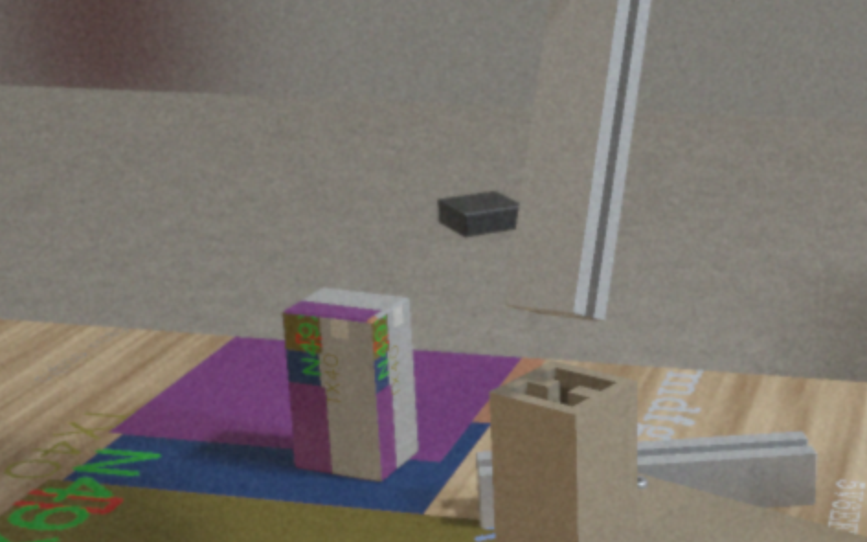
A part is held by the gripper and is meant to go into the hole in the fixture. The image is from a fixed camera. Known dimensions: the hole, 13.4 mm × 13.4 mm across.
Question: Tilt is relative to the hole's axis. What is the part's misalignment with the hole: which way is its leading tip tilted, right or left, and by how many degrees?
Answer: Left, 9 degrees
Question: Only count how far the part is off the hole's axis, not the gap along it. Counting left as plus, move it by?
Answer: -1.2 mm
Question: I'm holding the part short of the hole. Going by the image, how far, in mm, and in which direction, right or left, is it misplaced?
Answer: 1.2 mm, left
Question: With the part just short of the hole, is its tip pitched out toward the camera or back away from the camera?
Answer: Out toward the camera
